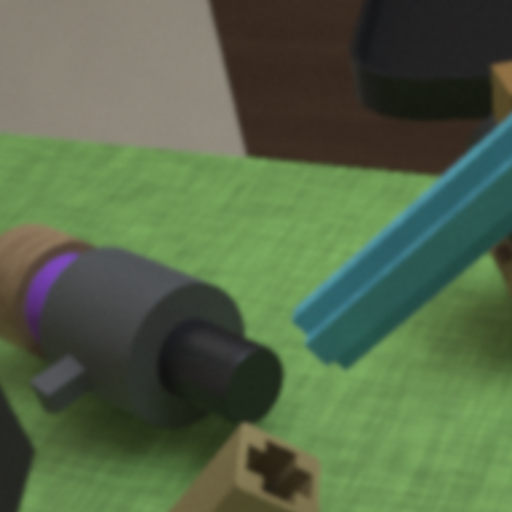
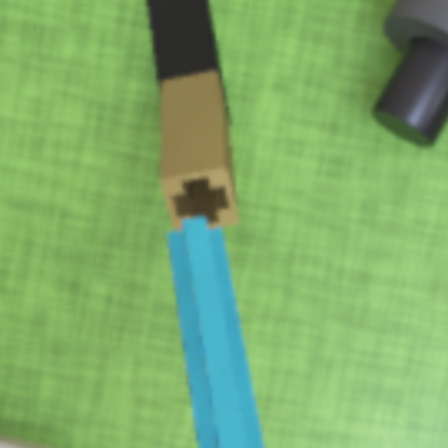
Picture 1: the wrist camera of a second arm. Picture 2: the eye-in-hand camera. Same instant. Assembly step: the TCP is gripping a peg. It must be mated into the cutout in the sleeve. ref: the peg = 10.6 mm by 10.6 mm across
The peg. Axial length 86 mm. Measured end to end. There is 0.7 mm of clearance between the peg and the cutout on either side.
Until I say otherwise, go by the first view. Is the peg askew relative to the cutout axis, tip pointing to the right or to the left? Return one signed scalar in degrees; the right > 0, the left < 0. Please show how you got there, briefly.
Tip at [320, 339]
30 mm back along its center line: [476, 205]
If it were straight, that would be at [449, 187]
The difference has a component of 31.2 px to the right
At about 7.83 px/mm, that's 31.2 / 7.83 = 4.0 mm
Its back end leans asin(4.0 / 30) = 8° that way, so its tip points to the left
Final answer: -8
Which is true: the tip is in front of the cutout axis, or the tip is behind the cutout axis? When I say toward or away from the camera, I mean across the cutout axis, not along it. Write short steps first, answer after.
The first view: tip at [320, 339], cutout at [280, 471]
The second view: tip at [194, 238], cutout at [200, 202]
Let g be the gap along the axis, d the offset away from the first view's camera, and s the offset to the right in the first view
s ≈ -8.4 mm
In the first view it looks 18.1 mm out along the axis: 0.79 g + 0.61 d + 0.02 s = 18.1
In the second view it looks -1.5 mm across the axis (right is positive): 0.97 d - 0.23 s = -1.5
Solving: g = 25.9 mm, d = -3.5 mm
Final answer: In front
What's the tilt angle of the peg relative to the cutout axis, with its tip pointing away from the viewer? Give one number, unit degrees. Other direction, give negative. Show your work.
If it were straight, the peg would be seen about 59° from end-on
It's seen about 66° from end-on
Its back end leans 66 - 59 = 7° away from the viewer, so its tip points toward the viewer
Final answer: -7
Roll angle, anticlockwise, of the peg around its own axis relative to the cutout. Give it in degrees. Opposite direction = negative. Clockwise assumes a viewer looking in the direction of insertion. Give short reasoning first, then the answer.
Across its tip, its midline runs from [293, 314] to [347, 364]
Matched to the cutout, that would run from [292, 317] to [347, 360]
So it's rolled about 11° clockwise
Final answer: -11
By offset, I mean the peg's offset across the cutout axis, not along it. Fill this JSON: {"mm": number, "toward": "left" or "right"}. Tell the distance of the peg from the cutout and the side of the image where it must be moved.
{"mm": 8.4, "toward": "right"}
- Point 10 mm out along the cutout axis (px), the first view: [314, 433]
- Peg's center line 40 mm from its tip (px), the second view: [222, 402]
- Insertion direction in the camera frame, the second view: [-0.09, -0.72, 0.69]
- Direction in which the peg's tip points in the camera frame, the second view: [-0.17, -0.81, 0.55]
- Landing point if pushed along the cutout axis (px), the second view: [191, 166]
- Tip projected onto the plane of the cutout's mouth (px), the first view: [229, 447]
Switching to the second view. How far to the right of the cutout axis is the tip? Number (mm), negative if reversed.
-1.6
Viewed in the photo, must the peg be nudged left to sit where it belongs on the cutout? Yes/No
No
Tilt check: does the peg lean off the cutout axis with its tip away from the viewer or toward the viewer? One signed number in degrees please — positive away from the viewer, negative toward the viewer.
-9
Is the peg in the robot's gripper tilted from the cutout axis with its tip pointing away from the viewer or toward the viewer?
Toward
